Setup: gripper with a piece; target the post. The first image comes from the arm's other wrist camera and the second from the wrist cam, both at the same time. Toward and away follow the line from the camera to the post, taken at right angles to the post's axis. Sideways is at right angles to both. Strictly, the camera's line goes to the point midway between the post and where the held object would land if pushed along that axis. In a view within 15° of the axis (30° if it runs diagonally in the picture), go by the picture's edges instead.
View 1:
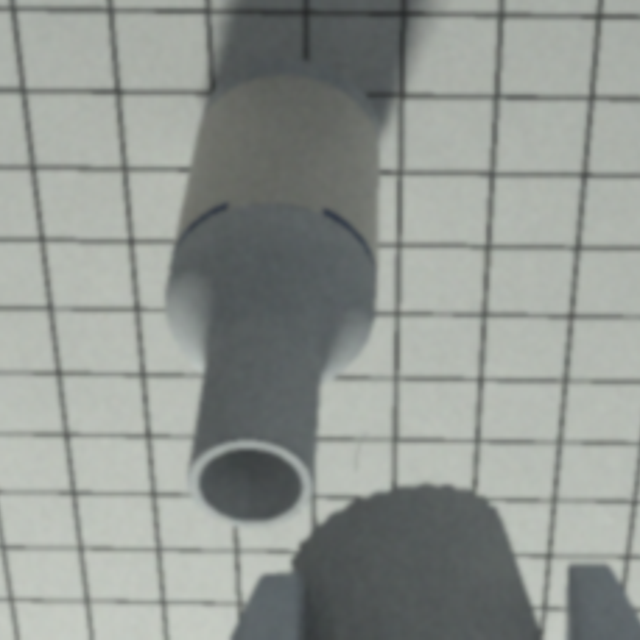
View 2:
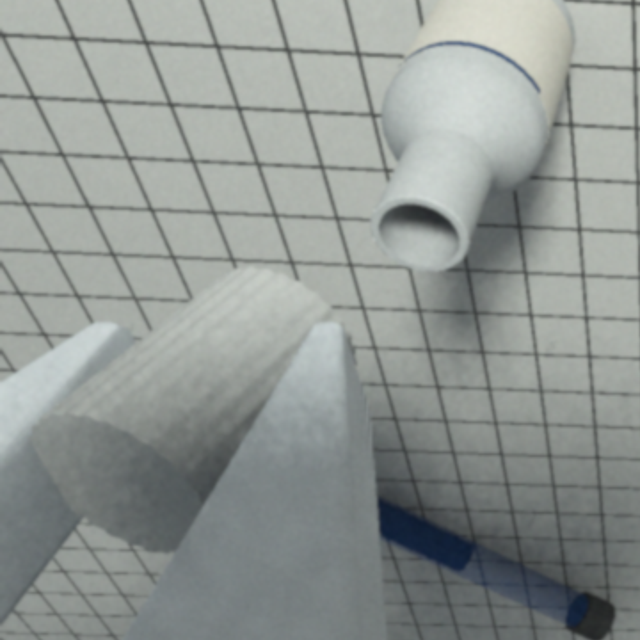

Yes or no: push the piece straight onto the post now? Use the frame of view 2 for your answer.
No. Swing the piece's tail end 15° right, pivoting on its leading end. Shift the piece 8.8 mm right and 11.6 mm closer to the camera. Then guide it straight on.

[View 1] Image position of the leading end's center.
(397, 554)

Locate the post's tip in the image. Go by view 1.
(250, 485)

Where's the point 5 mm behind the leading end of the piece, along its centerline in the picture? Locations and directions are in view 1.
(412, 609)

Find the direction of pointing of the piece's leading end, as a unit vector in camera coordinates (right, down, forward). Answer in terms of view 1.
[-0.22, -0.55, 0.80]

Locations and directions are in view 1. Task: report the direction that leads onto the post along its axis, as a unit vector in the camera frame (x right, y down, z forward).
[0.01, -0.47, 0.88]

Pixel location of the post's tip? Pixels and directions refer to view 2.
(419, 235)

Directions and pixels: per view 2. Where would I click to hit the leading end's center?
(283, 334)

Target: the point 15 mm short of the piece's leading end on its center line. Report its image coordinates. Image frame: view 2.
(193, 418)

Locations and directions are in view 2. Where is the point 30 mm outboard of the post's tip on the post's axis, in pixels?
(341, 420)

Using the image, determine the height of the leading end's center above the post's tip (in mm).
12.3

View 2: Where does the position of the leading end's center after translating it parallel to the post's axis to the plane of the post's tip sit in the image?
(319, 267)

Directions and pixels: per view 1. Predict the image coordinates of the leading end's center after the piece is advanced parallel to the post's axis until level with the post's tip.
(397, 442)
